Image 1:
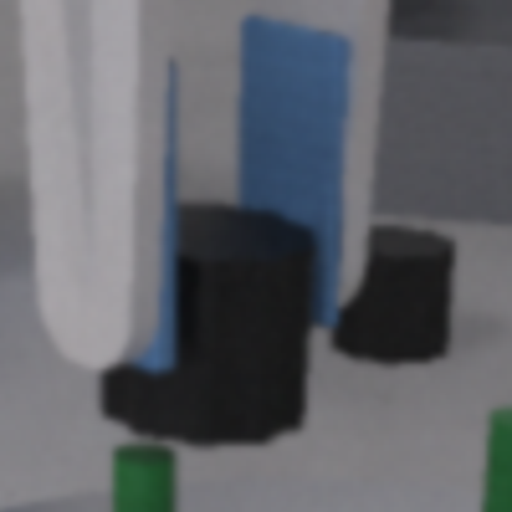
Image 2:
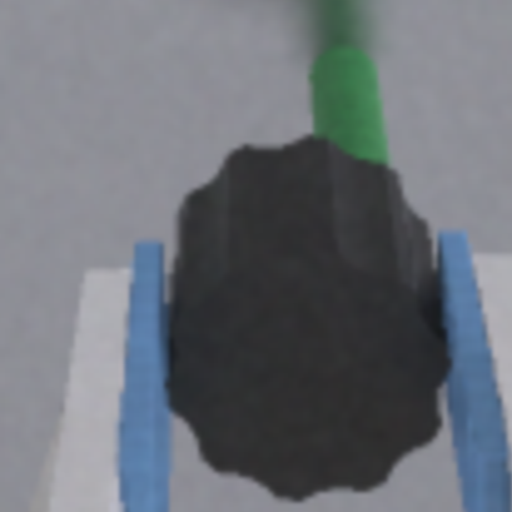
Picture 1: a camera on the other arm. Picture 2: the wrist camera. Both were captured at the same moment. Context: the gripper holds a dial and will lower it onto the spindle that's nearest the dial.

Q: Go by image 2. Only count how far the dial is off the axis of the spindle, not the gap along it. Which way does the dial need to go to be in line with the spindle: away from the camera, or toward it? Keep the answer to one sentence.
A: It needs to go away from the camera.

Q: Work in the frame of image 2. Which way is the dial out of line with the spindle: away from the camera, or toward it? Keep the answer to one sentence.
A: It is out of line toward the camera.

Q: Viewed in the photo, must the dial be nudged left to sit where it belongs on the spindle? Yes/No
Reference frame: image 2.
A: No

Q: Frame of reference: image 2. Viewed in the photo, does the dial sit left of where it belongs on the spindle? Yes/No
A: Yes
